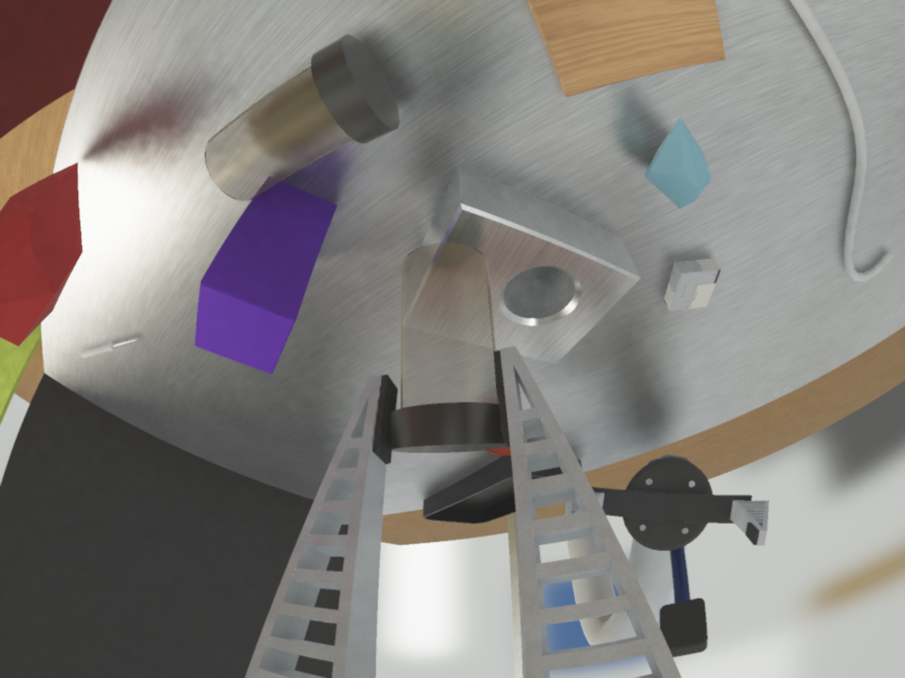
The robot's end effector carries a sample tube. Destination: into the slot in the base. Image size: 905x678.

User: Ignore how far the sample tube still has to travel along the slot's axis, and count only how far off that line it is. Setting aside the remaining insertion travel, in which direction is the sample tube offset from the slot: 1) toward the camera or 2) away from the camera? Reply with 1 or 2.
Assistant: 1
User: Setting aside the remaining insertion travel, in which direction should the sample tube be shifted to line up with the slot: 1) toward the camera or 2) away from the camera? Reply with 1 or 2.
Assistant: 2
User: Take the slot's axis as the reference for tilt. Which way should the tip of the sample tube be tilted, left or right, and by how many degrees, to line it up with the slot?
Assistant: Left, 2 degrees
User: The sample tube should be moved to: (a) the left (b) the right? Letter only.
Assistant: b
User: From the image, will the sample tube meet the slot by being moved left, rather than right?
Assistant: No
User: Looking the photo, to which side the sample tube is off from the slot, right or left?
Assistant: Left
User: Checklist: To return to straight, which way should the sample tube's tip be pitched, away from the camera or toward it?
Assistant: The tip should be pitched 18° away from the camera.
